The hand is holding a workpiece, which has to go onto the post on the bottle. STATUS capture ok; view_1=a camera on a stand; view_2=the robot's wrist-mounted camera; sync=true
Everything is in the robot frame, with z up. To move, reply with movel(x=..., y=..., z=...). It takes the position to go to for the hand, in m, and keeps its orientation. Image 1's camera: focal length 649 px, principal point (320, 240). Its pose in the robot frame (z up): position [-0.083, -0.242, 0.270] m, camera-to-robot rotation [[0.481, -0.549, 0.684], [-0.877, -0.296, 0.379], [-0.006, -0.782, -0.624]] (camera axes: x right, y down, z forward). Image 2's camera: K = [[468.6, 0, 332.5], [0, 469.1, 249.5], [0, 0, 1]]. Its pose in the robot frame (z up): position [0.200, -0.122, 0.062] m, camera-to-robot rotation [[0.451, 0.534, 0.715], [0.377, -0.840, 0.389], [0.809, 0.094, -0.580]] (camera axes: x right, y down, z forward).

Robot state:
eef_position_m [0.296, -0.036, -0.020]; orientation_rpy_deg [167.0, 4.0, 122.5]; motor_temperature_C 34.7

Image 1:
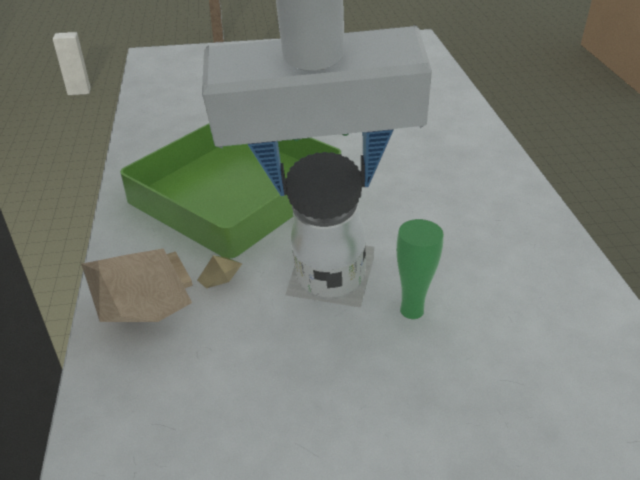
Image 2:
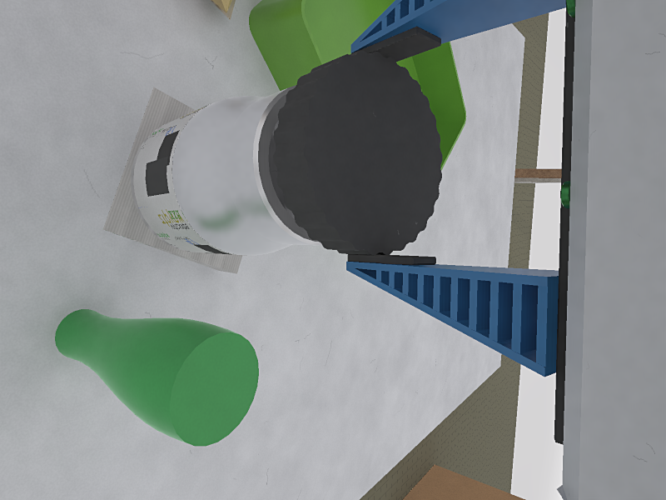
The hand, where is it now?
[0.296, -0.036, -0.020]
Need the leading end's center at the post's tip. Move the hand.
movel(x=0.299, y=-0.035, z=-0.033)
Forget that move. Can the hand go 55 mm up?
movel(x=0.296, y=-0.036, z=0.035)
